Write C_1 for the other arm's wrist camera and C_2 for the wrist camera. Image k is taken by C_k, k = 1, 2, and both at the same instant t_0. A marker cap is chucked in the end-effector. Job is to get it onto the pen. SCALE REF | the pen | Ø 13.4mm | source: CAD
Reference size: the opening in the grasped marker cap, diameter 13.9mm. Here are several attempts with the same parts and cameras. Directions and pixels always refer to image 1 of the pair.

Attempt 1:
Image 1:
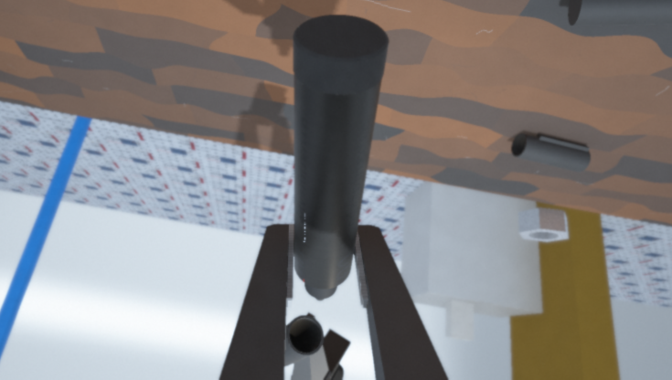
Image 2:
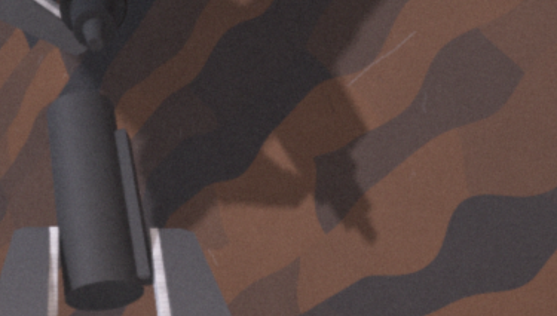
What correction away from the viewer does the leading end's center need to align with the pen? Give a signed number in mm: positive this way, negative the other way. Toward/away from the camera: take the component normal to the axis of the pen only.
2.5
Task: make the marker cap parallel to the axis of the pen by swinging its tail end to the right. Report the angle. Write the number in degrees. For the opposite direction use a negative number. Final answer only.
14.3
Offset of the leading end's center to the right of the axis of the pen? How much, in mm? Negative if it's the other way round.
-4.7
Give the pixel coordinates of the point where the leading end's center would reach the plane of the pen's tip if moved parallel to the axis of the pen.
(307,301)

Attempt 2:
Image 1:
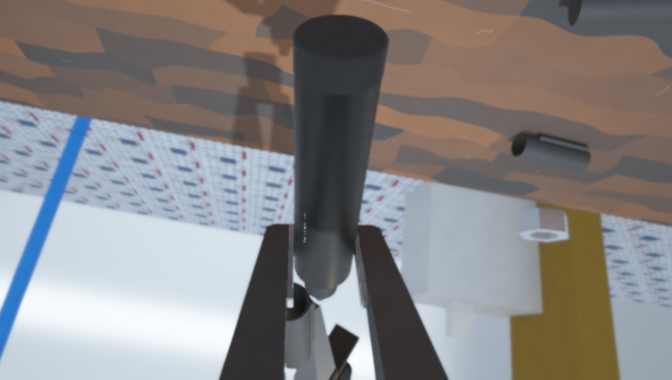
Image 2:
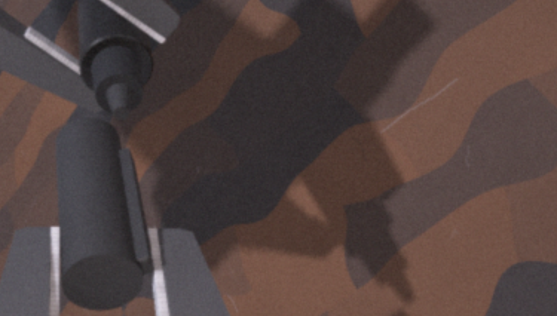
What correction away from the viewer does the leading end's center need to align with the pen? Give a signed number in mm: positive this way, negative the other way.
2.2
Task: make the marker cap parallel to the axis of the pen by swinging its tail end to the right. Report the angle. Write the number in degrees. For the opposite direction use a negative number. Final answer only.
-1.8
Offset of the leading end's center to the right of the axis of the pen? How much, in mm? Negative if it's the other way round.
-11.6
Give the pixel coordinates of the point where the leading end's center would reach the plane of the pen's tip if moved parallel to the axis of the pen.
(289,300)
